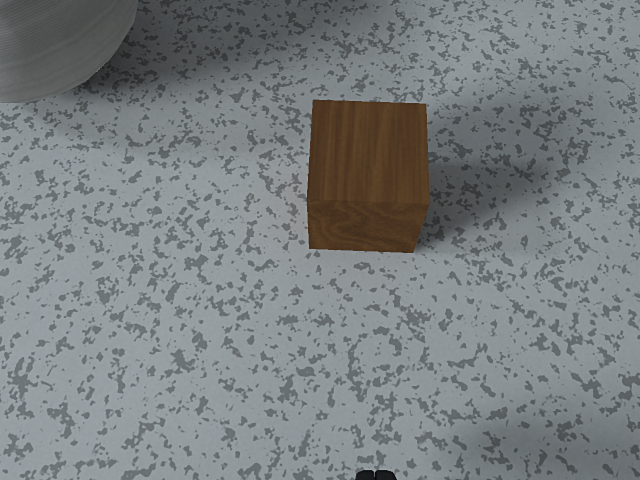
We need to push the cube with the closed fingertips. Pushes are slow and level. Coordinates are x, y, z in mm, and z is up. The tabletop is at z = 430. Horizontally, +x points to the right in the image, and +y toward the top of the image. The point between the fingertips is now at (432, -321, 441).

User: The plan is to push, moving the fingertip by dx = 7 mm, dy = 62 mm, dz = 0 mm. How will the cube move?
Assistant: It slides, and turns counterclockwise by about 25° (seen from above).

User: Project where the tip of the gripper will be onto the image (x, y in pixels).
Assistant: (395, 190)

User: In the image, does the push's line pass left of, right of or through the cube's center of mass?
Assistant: Right of it

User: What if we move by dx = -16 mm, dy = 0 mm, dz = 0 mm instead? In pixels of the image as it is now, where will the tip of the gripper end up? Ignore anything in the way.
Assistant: (289, 478)

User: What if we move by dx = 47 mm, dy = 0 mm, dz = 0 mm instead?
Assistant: (624, 478)
